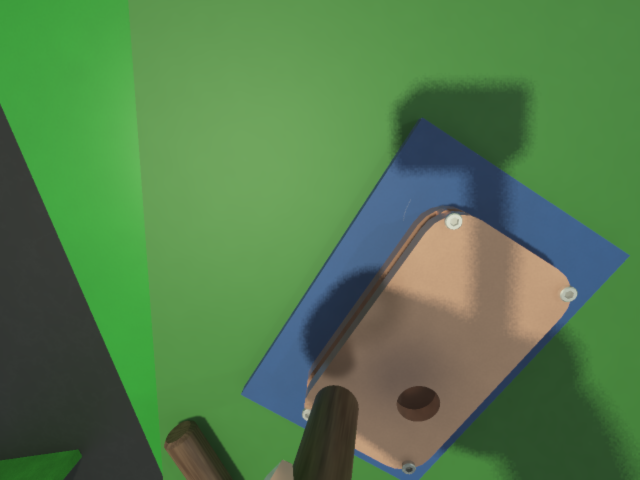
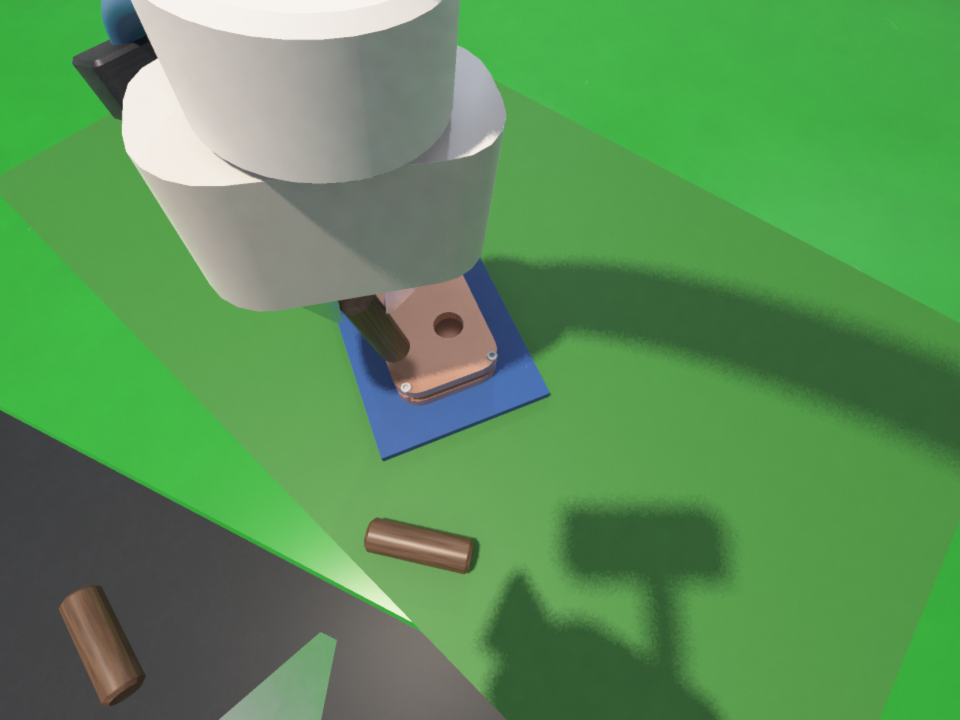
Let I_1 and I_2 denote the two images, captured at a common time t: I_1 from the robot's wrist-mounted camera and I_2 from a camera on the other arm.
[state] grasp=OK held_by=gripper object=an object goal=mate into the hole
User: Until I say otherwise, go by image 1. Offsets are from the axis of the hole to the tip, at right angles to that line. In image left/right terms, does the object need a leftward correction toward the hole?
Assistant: No
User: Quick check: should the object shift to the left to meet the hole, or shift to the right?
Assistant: It should shift to the right.
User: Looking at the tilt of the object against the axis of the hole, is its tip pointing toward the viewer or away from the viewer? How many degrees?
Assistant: Away, 10°
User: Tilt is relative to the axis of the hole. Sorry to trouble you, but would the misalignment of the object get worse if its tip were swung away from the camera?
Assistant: Yes
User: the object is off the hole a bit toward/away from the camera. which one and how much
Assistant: toward, 14.6 mm
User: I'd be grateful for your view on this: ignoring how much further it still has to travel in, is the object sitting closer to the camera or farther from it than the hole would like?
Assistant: closer
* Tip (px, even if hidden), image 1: (336, 403)
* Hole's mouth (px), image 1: (418, 404)
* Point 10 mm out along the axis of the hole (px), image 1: (424, 423)
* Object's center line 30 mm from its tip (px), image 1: (323, 463)
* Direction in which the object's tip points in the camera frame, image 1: [0.18, -0.12, 0.98]
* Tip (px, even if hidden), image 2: (396, 350)
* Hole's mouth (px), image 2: (448, 324)
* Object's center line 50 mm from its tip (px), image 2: (358, 301)
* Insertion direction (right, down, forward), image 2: [0.01, 0.46, 0.89]
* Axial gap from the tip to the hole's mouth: 11.0 mm
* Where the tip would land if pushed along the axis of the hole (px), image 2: (399, 359)
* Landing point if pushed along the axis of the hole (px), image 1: (336, 384)
